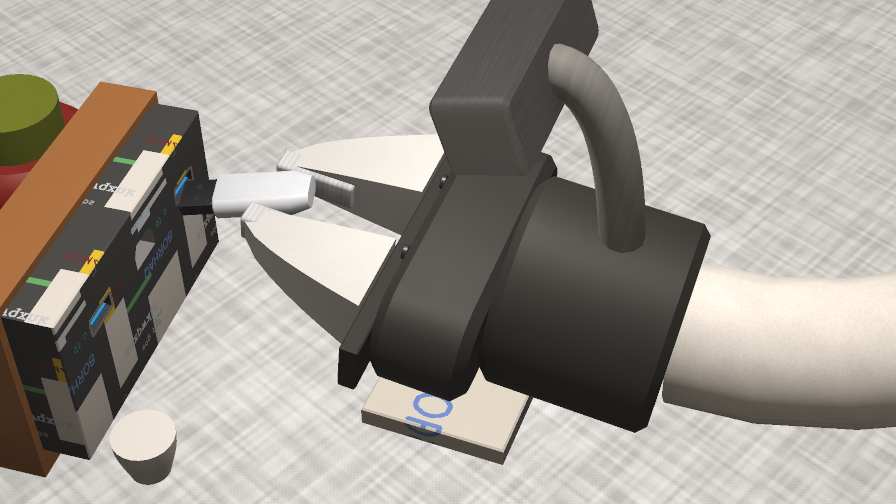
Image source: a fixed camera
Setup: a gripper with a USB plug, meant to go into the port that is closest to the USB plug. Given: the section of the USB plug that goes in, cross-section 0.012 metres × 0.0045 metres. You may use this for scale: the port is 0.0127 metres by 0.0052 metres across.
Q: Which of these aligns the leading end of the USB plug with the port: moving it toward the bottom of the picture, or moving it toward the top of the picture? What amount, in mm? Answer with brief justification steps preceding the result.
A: Tip at x=183, y=198, port at x=183, y=185
Gap along the axis ≈ 1.4 mm
Pushed straight in, it lands at x=179, y=197
Its miss has a component of 12.0 px toward the bottom of the picture
Scale that way ≈ 2.99 px/mm
Offset = 12.0 / 2.99 = 4.0 mm
Answer: 4.0 mm up
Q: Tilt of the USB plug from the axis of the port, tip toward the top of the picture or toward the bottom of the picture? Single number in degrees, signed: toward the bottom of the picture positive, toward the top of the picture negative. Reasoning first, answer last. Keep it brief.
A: Tip at x=183, y=198
30 mm back along its center line: x=270, y=193
If it were straight, that would be at x=268, y=213
The difference has a component of 20.2 px toward the top of the picture
At about 3.03 px/mm, that's 20.2 / 3.03 = 6.7 mm
Its tail end leans asin(6.7 / 30) = 13° that way, so its tip points toward the bottom of the picture
Answer: 13
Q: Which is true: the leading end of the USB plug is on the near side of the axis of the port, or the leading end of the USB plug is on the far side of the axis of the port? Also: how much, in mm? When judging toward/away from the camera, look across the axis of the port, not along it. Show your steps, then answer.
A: Tip at x=183, y=198, port at x=183, y=185
Gap along the axis ≈ 1.4 mm
Pushed straight in, it lands at x=179, y=197
Its miss has a component of 1.8 px to the near side
Scale that way ≈ 1.17 px/mm
Offset = 1.8 / 1.17 = 1.5 mm
Answer: 1.5 mm to the near side
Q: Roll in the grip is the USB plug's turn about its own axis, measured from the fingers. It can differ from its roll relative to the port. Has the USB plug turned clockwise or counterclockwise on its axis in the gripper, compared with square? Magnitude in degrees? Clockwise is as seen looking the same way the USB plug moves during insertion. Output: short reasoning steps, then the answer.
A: Across its tip, its midline runs from x=180, y=211 to x=187, y=185
Square in the fingers, that would run from x=179, y=209 to x=188, y=186
So it's rolled about 6° counterclockwise
Answer: 6 degrees counterclockwise
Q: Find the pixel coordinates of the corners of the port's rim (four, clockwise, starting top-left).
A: x=190, y=168, x=192, y=180, x=177, y=203, x=175, y=191
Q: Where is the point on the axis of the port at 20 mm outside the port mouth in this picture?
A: x=239, y=196
